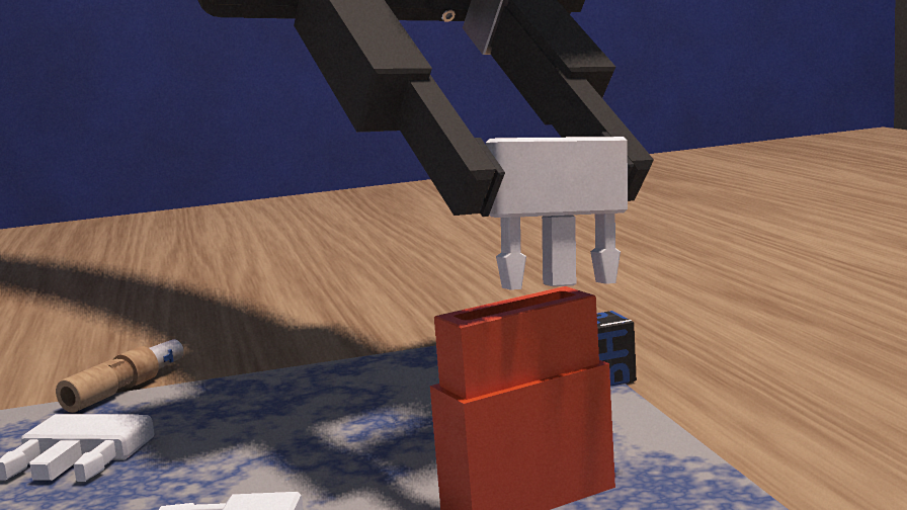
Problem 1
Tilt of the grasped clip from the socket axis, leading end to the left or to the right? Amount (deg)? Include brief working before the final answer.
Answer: Leading end at (559,285)
30 mm back along its center line: (557,174)
If it were straight, that would be at (553,175)
The difference has a component of 5.1 px to the right
At about 3.77 px/mm, that's 5.1 / 3.77 = 1.4 mm
Its upper end leans asin(1.4 / 30) = 3° that way, so its leading end points to the left
So: 3° left

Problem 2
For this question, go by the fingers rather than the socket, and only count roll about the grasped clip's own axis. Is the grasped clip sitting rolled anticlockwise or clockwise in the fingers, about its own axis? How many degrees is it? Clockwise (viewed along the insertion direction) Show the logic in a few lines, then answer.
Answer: Across its leading end, its midline runs from (505,288) to (611,282)
Square in the fingers, that would run from (509,289) to (606,281)
So it's rolled about 9° clockwise
So: 9° clockwise

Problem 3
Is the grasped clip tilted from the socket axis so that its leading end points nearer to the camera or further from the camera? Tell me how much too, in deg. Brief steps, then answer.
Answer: Leading end at (559,285)
30 mm back along its center line: (557,174)
If it were straight, that would be at (553,175)
The difference has a component of 2.5 px further from the camera
At about 0.57 px/mm, that's 2.5 / 0.57 = 4.4 mm
Its upper end leans asin(4.4 / 30) = 8° that way, so its leading end points nearer to the camera
So: 8° nearer

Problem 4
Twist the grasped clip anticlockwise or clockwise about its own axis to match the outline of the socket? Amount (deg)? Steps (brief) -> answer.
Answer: Across its leading end, its midline runs from (505,288) to (611,282)
Matched to the socket, that would run from (509,289) to (606,281)
So it's rolled about 9° clockwise
So: 9° anticlockwise

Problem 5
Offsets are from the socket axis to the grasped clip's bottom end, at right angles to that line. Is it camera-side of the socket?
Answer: Yes.

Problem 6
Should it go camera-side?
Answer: No.
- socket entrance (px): (515,305)
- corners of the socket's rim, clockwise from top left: (451,315), (562,290), (578,294), (465,321)
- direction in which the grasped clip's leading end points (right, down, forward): [0.02, 1.00, 0.07]
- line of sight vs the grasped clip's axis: 84°
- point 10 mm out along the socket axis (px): (513,269)
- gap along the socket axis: 5.5 mm
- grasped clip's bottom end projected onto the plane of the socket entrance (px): (560,304)
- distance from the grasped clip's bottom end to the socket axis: 12.4 mm
